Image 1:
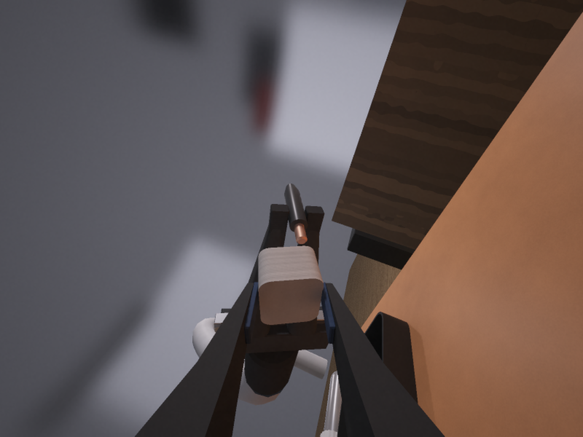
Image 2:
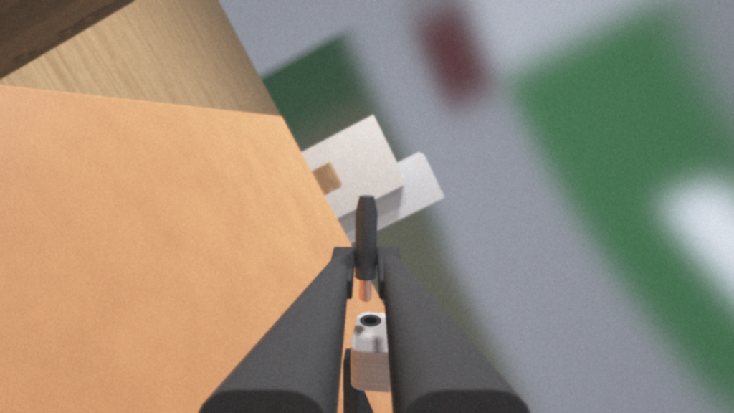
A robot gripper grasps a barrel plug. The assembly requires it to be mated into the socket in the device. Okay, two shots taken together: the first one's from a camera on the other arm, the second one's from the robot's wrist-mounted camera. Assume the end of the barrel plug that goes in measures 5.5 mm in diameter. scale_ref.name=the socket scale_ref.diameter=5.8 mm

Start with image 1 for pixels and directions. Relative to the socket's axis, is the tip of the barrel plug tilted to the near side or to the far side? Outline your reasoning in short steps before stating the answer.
Tip at x=301, y=241
30 mm back along its center line: x=294, y=203
If it were straight, that would be at x=293, y=207
The difference has a component of 3.9 px to the near side
At about 1.41 px/mm, that's 3.9 / 1.41 = 2.8 mm
Its tail end leans asin(2.8 / 30) = 5° that way, so its tip points to the far side
Answer: far side
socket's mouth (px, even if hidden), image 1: x=299, y=257
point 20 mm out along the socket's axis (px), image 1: x=293, y=229
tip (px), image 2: x=365, y=300
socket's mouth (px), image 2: x=370, y=320
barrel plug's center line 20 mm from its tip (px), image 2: x=365, y=257
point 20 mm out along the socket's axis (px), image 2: x=370, y=279
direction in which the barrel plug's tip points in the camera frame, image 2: [-0.01, 0.99, 0.17]
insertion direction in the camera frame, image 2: [0.00, 0.97, 0.26]
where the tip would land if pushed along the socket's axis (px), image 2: x=365, y=318
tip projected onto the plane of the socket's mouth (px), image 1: x=305, y=255
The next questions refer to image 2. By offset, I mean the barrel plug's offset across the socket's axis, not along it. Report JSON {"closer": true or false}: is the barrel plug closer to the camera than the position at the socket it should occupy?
{"closer": false}
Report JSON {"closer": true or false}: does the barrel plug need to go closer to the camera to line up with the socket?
{"closer": true}
